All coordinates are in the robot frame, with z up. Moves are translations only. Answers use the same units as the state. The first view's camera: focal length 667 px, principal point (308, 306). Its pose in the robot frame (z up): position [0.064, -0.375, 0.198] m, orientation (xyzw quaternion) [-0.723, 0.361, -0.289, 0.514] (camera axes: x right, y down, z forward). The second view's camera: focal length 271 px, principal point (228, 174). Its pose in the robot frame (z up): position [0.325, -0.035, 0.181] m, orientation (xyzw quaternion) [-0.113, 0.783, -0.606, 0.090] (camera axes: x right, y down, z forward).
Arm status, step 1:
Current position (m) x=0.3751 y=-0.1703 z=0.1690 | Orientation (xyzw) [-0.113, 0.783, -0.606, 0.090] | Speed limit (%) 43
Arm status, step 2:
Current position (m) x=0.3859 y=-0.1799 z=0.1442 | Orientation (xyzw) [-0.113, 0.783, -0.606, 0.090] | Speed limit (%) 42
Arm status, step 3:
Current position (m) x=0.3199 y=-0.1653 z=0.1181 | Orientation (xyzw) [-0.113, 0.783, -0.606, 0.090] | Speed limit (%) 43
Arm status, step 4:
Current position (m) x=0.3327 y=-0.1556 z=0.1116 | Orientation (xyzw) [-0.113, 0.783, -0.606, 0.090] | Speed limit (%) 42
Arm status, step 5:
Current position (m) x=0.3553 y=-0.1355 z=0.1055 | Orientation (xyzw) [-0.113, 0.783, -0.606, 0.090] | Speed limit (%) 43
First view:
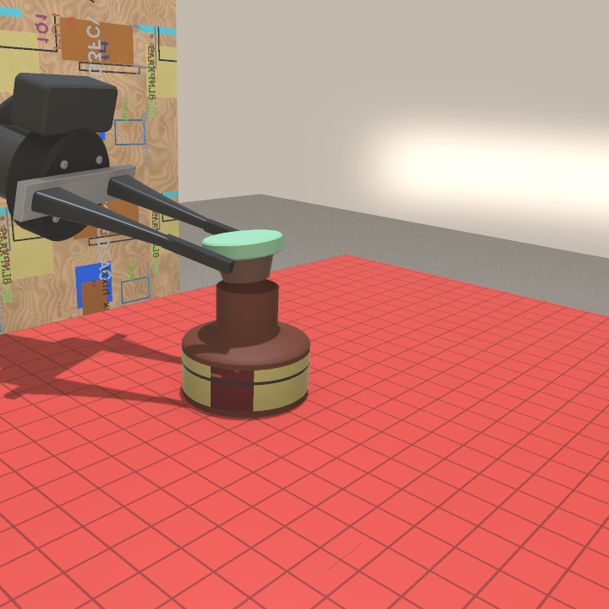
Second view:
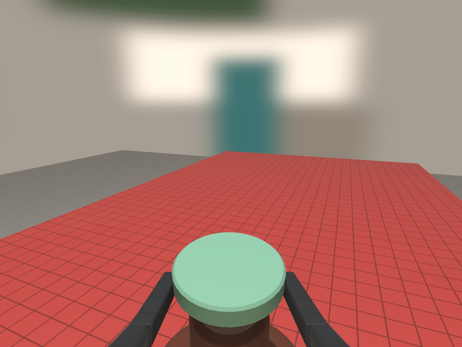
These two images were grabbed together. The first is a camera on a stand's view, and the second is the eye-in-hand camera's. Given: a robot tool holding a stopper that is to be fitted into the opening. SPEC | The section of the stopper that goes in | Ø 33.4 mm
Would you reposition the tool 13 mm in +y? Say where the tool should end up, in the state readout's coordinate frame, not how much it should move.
x=0.3553 y=-0.1225 z=0.1055
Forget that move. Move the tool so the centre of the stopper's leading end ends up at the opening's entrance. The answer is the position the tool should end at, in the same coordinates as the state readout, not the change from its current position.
x=0.3554 y=-0.1365 z=0.1011
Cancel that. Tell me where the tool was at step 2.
x=0.3859 y=-0.1799 z=0.1442
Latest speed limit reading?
43%
